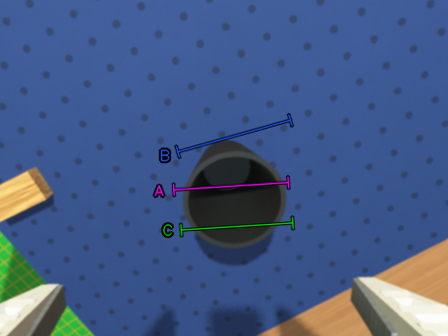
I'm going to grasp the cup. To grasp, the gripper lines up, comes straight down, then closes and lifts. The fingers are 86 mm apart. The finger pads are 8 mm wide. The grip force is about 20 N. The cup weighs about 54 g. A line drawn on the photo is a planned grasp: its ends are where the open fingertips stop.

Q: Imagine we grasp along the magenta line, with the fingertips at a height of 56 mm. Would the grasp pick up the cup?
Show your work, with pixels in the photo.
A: Open fingertips: (173, 189) and (288, 182)
Way in: clear.
The fingers overlap it by 30 mm from their tips.
Width at the pads: 67 mm
Once gripped, the pads press on it about 5° from head-on.
Weight: about 54 g
Center of mass: (229, 180), 3 mm horizontally from the middle of where it's gripped
The pads can hold that.
Answer: Yes
